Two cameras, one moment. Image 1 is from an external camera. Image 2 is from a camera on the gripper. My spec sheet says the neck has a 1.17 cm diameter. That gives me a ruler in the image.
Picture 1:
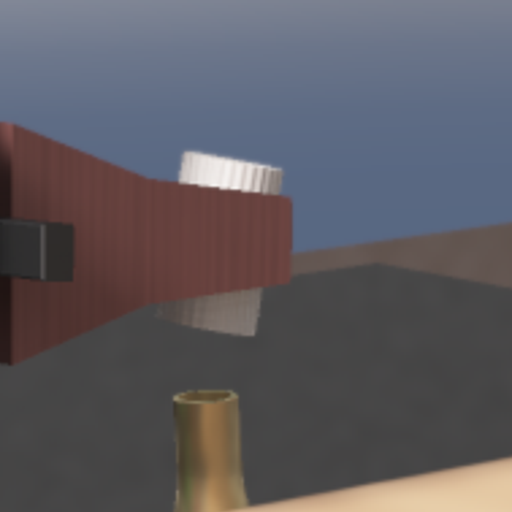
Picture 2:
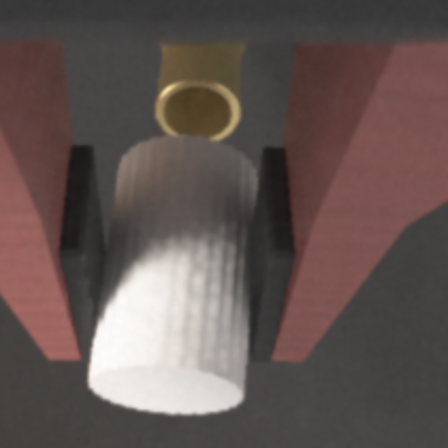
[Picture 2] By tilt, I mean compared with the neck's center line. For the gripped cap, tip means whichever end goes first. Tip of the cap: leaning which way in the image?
Right

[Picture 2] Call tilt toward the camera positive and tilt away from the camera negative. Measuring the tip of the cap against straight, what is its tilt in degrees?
+14°

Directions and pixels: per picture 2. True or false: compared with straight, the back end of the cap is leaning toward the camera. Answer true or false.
false

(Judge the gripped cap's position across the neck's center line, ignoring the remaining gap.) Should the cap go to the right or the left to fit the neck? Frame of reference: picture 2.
It should go to the right.

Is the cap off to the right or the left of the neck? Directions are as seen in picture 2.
It's off to the left.

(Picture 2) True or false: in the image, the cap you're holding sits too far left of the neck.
True
